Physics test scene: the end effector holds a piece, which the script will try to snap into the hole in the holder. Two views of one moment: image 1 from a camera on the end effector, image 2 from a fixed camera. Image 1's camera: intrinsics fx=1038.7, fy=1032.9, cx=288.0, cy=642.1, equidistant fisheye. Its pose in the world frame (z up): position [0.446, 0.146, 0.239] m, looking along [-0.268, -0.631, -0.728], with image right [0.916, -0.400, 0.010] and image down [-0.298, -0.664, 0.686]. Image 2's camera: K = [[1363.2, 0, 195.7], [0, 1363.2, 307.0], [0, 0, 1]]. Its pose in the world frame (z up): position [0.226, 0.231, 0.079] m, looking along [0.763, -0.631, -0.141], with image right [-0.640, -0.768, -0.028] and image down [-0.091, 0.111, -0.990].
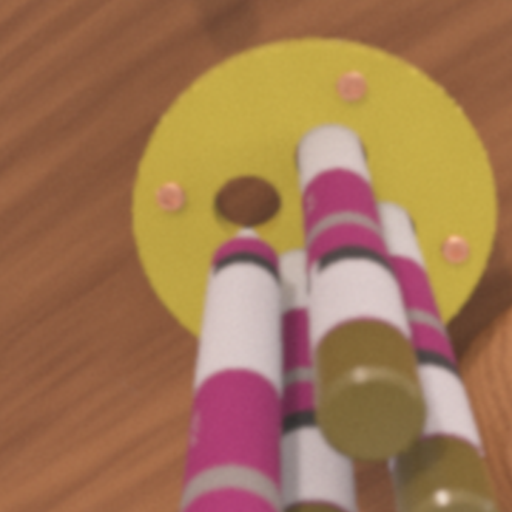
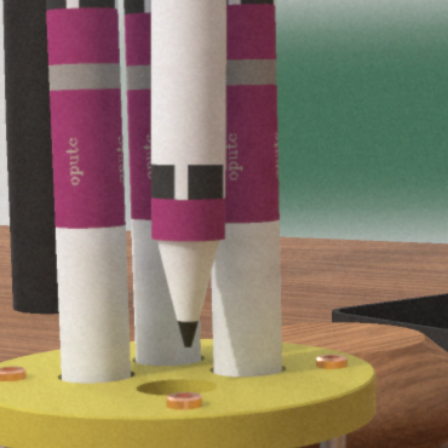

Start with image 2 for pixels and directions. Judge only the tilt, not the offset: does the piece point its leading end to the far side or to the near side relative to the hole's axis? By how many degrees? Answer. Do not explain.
0°
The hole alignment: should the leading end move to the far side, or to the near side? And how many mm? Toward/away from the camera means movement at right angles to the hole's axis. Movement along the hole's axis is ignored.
near side, 0.7 mm
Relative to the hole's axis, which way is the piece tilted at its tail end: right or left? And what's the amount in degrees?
right, 2°
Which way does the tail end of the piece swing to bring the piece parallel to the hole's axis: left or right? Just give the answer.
left
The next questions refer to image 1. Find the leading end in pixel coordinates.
[247, 228]
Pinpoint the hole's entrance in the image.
[247, 207]
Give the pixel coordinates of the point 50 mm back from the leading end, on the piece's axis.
[240, 344]
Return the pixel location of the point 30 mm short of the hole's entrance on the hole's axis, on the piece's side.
[243, 260]
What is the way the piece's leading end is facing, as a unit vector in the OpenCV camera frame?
[-0.01, -0.71, 0.71]
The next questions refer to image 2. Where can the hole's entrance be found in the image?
[177, 387]
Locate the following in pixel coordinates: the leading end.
[188, 346]
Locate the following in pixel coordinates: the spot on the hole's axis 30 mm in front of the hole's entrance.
[171, 218]
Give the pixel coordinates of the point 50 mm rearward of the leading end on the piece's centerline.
[188, 60]
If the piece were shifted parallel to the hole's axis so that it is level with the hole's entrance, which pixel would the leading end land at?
[189, 386]
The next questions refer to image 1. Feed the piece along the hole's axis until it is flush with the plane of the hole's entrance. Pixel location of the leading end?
[248, 217]
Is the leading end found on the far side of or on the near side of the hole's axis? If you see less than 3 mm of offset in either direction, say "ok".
ok
